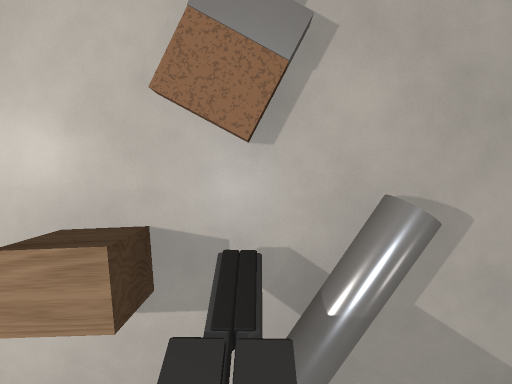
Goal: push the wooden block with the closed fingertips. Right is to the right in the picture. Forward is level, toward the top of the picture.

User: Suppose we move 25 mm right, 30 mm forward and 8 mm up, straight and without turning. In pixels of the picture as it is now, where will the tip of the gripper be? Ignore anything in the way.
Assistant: (288, 210)

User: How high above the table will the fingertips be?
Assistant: 19 mm

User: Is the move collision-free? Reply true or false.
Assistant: true
